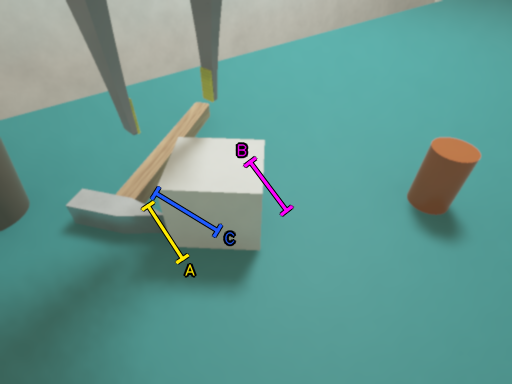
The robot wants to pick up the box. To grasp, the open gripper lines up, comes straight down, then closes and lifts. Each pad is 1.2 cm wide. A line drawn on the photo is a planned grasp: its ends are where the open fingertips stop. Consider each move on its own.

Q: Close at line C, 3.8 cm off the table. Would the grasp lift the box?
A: No.

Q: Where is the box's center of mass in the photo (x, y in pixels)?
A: (218, 192)

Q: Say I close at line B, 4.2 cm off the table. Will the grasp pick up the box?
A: No
